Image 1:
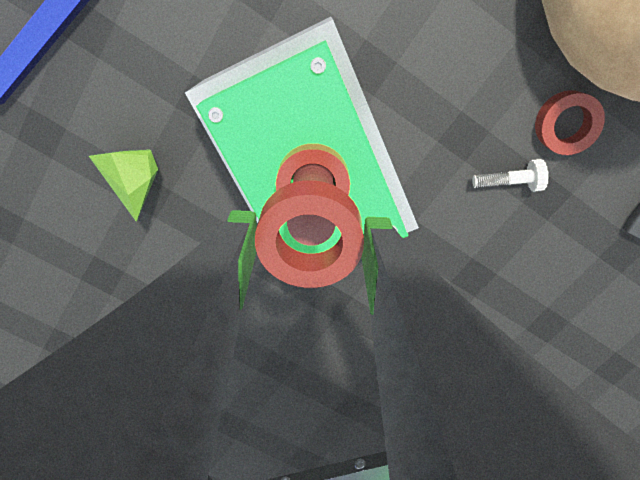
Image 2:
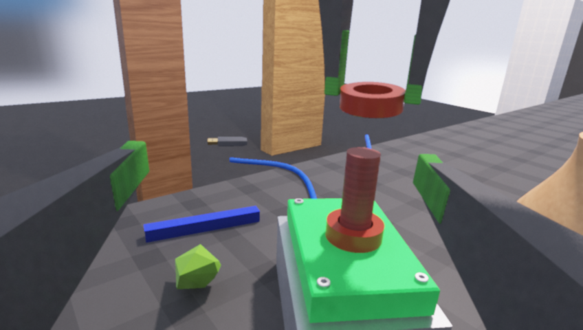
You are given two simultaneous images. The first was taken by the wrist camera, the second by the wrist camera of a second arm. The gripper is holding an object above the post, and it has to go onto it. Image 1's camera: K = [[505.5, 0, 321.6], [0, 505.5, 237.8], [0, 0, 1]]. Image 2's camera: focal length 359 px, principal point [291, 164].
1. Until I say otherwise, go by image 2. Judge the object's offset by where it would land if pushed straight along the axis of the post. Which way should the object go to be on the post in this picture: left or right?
left
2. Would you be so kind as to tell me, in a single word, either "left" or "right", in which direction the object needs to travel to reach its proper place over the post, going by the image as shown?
left
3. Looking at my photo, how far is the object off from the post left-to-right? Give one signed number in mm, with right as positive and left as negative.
+0.6 mm
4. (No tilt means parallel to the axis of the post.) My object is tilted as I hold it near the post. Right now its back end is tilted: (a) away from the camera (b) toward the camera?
b
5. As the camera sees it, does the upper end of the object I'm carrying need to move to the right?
Yes
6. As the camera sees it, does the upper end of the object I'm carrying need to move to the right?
Yes
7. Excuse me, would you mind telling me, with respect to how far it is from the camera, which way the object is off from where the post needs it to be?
Too far from the camera
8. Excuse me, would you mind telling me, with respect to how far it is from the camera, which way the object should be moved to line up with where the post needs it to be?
Nearer the camera
